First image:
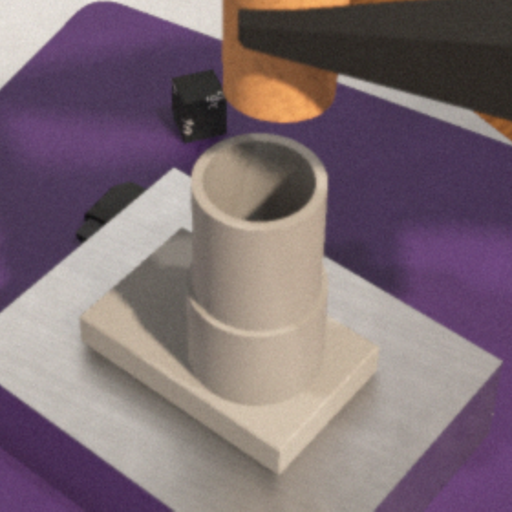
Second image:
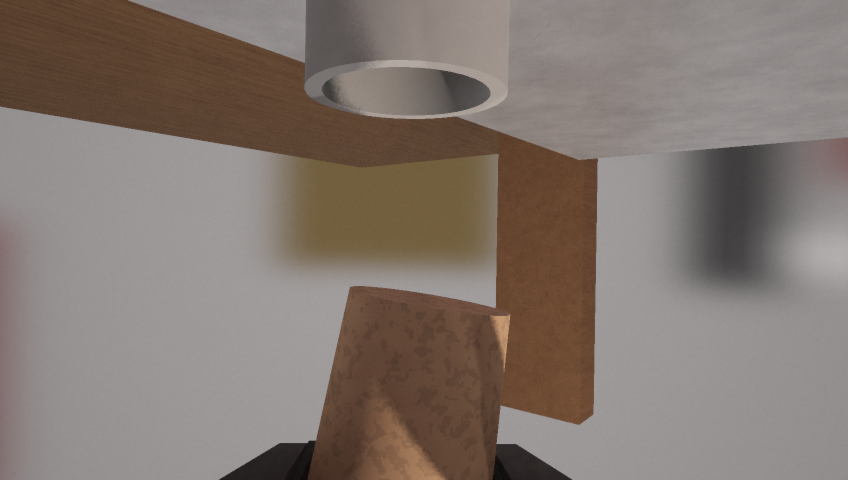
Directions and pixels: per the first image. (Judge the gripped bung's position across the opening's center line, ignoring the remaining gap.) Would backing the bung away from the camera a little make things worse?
No

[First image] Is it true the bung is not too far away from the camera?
Yes

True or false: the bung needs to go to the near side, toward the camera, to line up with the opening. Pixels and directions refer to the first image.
False

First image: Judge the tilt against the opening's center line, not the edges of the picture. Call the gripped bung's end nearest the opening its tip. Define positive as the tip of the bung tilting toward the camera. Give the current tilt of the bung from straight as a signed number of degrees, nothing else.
8

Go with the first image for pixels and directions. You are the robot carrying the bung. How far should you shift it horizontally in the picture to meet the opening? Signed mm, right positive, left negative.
-4.6 mm

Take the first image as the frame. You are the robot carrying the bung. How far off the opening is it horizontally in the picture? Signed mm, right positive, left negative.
+4.6 mm

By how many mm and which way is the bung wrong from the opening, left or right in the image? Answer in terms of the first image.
4.6 mm right

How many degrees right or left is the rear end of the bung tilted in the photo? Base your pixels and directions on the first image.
2° right.

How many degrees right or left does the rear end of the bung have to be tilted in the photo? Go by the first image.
2° left.
